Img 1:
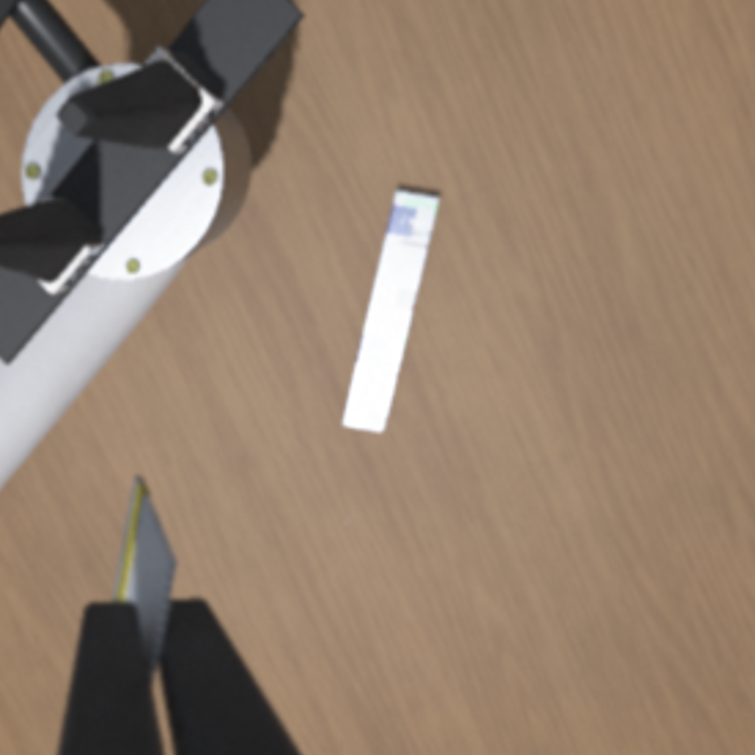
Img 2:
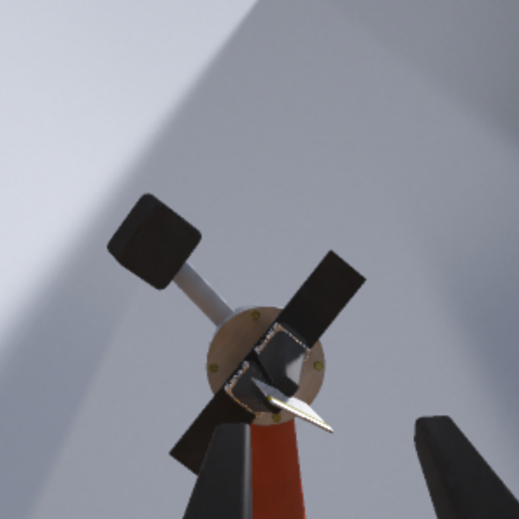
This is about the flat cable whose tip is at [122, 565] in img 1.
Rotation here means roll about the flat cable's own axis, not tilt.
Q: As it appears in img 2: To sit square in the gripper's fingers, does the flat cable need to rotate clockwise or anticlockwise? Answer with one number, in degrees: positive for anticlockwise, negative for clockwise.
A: -10.6

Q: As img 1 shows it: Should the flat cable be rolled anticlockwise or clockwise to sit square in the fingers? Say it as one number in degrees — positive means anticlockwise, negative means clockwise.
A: 10.6

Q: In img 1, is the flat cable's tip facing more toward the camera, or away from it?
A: Away

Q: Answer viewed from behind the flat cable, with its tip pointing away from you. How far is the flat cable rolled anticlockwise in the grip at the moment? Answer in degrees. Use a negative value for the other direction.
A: -10.6
